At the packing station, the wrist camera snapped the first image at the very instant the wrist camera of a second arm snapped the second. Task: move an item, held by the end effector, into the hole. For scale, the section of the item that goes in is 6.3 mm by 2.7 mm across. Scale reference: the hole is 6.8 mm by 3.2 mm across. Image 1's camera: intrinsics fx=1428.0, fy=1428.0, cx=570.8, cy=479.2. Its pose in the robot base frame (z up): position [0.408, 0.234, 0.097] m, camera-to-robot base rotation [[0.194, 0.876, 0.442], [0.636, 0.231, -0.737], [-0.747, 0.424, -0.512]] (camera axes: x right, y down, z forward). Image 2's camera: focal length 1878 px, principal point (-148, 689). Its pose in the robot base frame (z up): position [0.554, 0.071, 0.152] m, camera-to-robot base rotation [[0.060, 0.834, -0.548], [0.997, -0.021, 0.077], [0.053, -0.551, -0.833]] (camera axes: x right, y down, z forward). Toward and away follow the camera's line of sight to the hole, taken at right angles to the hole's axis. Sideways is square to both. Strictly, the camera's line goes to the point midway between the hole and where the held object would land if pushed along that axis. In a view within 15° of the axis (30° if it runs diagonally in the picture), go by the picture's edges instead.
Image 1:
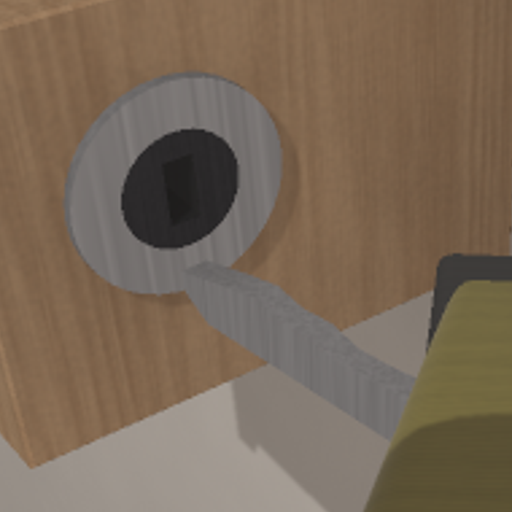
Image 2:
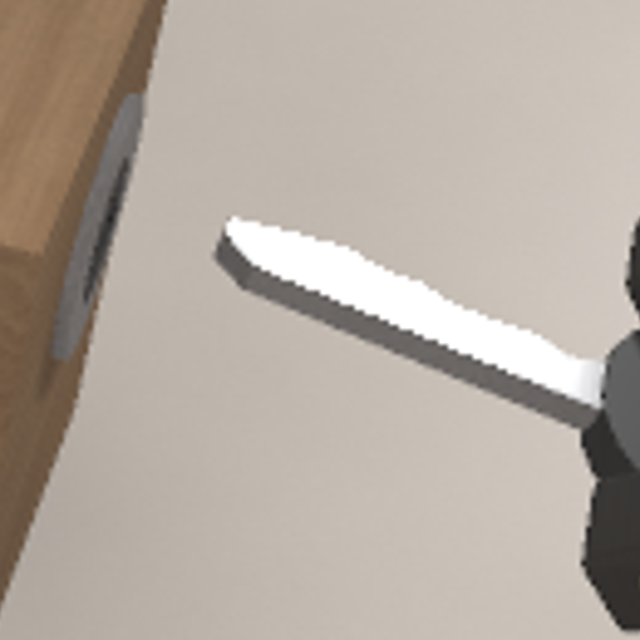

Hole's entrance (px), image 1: (181, 190)
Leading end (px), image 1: (194, 274)
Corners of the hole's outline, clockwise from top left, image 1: (161, 163), (192, 153), (200, 215), (171, 226)
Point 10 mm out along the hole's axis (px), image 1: (239, 239)
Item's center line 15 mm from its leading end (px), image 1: (310, 347)
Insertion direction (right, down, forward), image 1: [-0.66, -0.55, 0.51]
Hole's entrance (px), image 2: (105, 231)
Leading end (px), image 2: (222, 238)
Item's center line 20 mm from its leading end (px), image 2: (452, 334)
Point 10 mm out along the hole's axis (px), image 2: (221, 263)
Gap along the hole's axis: 9.5 mm
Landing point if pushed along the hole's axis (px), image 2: (107, 206)
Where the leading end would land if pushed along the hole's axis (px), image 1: (141, 226)

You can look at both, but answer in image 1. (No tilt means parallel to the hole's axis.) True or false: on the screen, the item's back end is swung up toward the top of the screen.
True

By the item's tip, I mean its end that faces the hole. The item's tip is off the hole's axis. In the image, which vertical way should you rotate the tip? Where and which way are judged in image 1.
Up

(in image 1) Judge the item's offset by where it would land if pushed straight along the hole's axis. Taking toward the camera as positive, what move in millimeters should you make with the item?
-0.7 mm

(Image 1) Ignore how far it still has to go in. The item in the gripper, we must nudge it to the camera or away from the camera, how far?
Away from the camera, 0.7 mm.

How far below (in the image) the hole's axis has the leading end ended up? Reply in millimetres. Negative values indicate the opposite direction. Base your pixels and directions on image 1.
5.0

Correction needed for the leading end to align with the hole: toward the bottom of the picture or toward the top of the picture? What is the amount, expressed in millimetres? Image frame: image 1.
5.0 mm up
